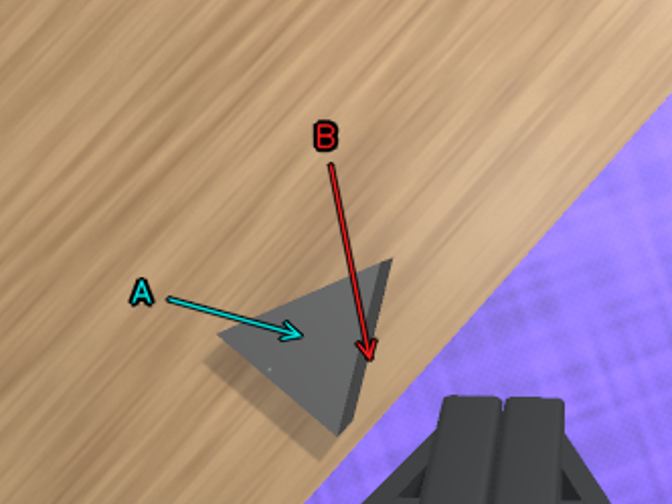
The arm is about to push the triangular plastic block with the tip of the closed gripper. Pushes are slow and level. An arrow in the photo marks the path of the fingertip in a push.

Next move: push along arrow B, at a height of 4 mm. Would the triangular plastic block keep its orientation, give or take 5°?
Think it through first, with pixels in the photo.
The push goes from (330, 165) to (369, 357).
In the photo, it goes mostly down.
The center of mass is at (320, 338).
The push's line passes right of the center of mass.
Pushing down, right of the center of mass, turns it clockwise.
Answer: No
